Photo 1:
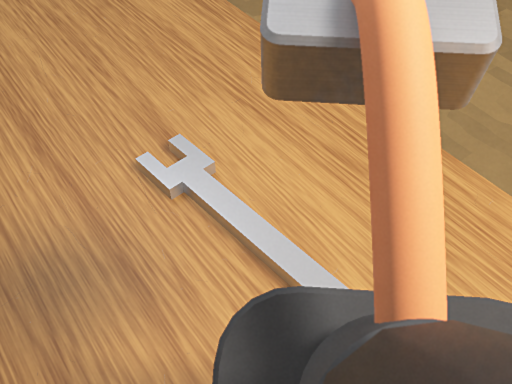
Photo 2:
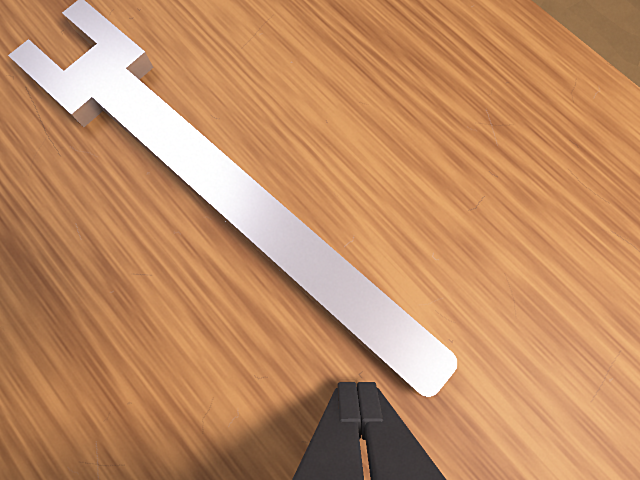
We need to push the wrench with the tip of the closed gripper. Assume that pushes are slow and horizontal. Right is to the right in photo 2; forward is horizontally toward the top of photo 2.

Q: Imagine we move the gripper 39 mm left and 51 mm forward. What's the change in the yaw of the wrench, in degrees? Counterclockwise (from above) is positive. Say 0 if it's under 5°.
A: 0

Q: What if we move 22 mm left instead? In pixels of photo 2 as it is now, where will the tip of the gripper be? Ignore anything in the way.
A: (285, 390)
